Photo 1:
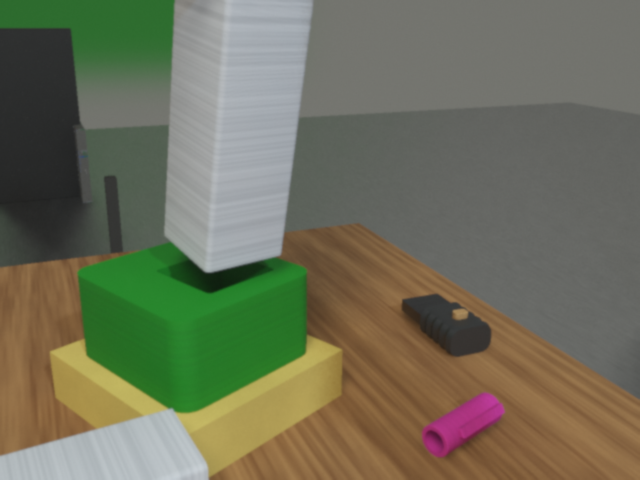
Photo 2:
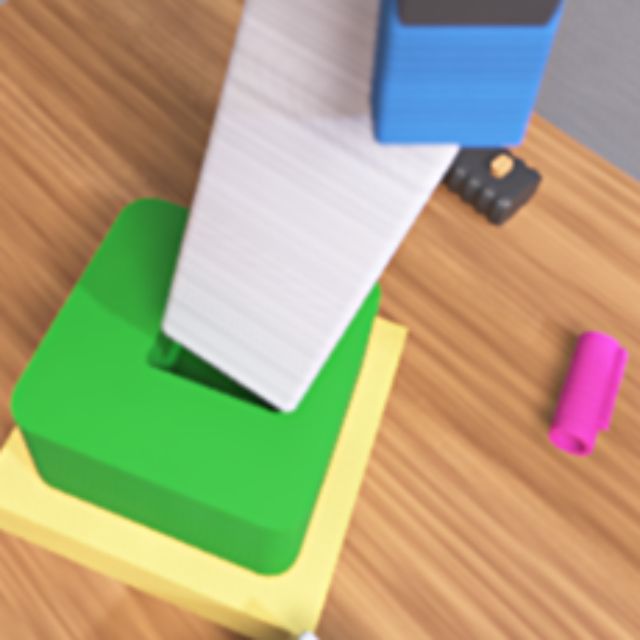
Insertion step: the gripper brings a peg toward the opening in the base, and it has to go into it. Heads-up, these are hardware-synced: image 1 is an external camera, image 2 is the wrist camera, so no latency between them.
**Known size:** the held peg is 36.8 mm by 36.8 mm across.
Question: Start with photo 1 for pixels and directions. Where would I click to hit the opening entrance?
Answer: x=215, y=270
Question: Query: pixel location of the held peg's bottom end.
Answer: x=222, y=244
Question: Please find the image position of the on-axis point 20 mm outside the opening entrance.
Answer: x=213, y=226
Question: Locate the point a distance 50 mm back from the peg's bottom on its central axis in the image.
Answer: x=232, y=130
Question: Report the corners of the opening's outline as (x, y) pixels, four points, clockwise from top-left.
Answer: x=154, y=270, x=220, y=249, x=275, y=269, x=209, y=294
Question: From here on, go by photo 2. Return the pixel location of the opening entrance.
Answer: x=238, y=326
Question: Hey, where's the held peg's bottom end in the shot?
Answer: x=262, y=310
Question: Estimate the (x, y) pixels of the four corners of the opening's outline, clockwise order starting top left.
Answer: x=202, y=247, x=328, y=291, x=280, y=416, x=142, y=363
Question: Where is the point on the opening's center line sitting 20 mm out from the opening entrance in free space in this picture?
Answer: x=239, y=286
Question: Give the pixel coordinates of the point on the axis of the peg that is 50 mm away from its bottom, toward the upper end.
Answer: x=309, y=205
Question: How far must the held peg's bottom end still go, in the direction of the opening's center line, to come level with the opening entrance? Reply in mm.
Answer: 13.9 mm
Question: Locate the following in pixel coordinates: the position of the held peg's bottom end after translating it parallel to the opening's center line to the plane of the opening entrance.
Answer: x=260, y=337
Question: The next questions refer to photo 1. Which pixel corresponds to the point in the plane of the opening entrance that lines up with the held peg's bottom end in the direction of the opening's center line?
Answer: x=223, y=274
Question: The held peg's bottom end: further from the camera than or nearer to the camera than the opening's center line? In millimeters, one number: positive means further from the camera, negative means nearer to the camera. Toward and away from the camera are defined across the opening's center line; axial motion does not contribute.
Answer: -5.6
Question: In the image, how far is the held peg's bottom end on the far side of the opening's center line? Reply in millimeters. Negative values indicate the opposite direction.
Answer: -5.6
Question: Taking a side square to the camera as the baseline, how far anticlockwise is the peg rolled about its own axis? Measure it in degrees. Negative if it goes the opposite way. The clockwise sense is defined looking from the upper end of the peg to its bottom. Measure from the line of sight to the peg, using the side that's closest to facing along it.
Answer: +34
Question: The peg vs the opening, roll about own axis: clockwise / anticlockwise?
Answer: Clockwise
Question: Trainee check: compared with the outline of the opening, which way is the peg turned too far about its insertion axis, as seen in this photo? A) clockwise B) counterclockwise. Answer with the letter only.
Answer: A
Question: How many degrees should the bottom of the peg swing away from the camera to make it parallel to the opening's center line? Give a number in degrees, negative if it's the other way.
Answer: -8
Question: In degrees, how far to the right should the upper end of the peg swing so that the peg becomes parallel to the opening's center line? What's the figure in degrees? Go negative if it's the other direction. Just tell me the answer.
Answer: -6
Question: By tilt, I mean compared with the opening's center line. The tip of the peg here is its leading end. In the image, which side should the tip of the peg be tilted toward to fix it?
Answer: Right
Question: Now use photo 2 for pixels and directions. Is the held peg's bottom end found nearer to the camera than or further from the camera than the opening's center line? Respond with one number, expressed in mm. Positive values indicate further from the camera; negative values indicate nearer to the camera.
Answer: -3.0
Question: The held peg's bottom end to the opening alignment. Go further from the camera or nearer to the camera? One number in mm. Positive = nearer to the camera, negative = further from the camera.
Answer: -3.0
